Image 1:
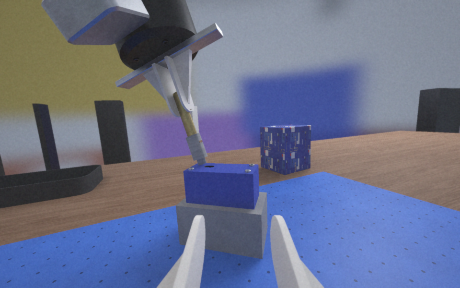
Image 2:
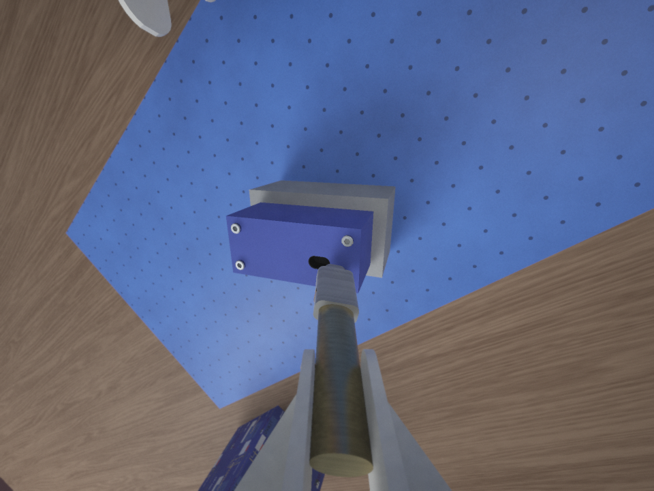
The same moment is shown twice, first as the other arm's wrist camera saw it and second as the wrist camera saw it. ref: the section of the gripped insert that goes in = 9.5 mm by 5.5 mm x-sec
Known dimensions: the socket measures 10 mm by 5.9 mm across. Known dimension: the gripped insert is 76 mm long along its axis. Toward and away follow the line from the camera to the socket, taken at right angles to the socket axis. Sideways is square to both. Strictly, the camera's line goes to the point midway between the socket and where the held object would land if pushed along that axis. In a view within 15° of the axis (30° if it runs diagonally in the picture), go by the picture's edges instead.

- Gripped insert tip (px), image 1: (202, 164)
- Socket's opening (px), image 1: (209, 166)
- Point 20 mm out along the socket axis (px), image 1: (207, 146)
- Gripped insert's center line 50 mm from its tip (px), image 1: (186, 117)
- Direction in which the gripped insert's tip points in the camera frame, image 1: [0.33, 0.94, 0.03]
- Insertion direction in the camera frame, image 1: [0.05, 0.99, 0.15]
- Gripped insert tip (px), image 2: (334, 269)
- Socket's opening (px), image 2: (319, 263)
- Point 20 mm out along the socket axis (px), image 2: (301, 283)
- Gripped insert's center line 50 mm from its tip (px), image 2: (337, 356)
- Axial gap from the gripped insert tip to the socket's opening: 2 mm
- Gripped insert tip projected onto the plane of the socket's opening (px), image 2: (335, 268)
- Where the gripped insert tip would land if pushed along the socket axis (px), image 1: (202, 165)
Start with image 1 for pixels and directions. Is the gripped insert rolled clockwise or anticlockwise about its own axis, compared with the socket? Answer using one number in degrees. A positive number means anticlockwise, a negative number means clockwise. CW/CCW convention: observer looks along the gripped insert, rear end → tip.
-12
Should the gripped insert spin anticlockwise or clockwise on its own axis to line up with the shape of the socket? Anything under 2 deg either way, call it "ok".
Anticlockwise
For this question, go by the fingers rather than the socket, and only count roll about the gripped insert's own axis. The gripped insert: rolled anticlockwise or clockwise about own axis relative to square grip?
Clockwise
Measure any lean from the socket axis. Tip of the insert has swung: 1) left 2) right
2
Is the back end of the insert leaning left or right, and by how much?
Left, 15°
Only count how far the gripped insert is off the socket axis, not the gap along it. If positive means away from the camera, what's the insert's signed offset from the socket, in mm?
+5 mm
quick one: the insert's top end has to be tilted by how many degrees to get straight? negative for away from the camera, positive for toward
+9°
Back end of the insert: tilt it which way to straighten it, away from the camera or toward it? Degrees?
Toward the camera, 9°
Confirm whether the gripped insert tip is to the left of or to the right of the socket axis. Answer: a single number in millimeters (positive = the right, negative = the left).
-6
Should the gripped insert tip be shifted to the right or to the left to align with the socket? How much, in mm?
Right, 6 mm
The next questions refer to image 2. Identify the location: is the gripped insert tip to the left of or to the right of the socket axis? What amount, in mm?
Right, 7 mm
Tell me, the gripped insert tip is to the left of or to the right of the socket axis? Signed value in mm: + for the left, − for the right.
-7
